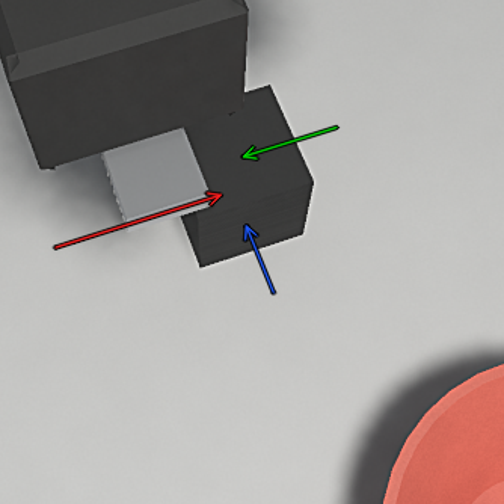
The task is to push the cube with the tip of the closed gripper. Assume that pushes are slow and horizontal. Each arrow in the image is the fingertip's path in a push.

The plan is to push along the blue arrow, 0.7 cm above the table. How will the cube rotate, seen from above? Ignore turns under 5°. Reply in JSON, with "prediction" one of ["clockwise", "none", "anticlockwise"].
{"prediction": "none"}
